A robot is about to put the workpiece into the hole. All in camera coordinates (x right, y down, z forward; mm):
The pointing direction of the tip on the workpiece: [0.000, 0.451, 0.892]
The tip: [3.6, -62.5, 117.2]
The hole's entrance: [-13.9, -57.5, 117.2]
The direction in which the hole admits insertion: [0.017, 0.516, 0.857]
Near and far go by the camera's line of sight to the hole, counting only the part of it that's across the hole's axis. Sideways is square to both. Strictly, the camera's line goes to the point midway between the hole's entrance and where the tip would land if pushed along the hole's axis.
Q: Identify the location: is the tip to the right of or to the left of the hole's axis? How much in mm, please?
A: Right, 18 mm
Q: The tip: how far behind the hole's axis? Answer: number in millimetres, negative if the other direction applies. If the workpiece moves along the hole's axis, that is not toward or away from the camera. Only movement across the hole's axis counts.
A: 3
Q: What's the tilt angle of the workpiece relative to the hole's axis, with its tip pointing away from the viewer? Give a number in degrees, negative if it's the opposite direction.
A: 4.3
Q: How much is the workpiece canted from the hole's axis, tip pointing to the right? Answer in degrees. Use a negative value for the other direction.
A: -0.7
